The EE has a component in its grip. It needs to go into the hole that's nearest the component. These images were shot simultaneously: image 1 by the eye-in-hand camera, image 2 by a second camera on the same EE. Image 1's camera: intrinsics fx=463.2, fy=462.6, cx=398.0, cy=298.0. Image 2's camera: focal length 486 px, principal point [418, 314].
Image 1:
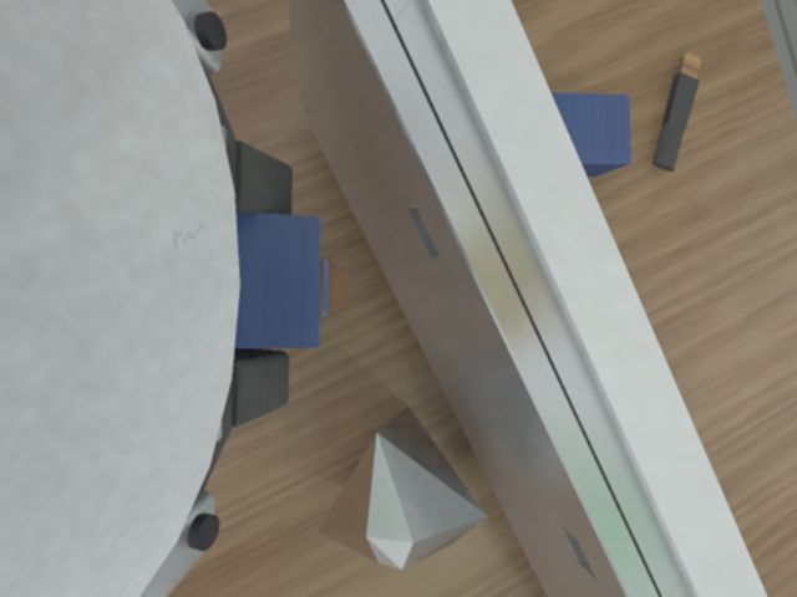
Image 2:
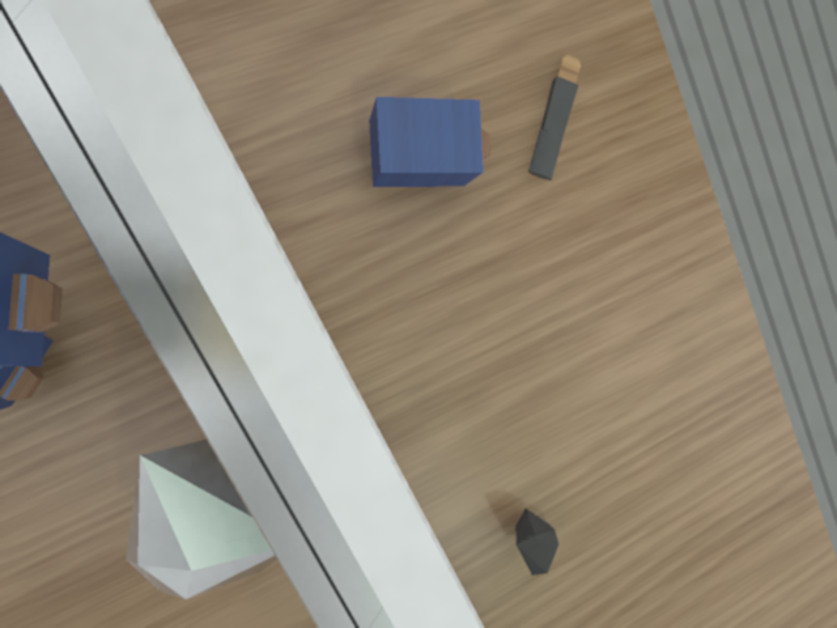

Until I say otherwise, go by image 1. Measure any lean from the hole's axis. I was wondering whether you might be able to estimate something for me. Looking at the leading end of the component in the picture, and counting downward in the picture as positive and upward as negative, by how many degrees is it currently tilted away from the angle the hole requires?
+28°
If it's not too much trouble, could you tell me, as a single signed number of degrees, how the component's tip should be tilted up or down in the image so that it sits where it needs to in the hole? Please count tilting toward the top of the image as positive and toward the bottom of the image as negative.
+28°
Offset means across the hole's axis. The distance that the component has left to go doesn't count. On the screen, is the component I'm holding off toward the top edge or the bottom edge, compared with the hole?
bottom
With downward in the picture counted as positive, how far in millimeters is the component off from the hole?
+2.9 mm
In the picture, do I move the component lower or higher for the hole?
Move it higher in the picture.
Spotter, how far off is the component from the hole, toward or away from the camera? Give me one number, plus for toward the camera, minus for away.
-6.5 mm
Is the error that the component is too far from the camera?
Yes
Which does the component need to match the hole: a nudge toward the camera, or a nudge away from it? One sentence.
It needs a nudge toward the camera.
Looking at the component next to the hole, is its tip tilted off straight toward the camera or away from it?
Its tip is tilted off away from the camera.
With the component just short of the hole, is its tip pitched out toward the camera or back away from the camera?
Back away from the camera
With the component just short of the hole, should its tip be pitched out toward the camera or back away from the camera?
Out toward the camera
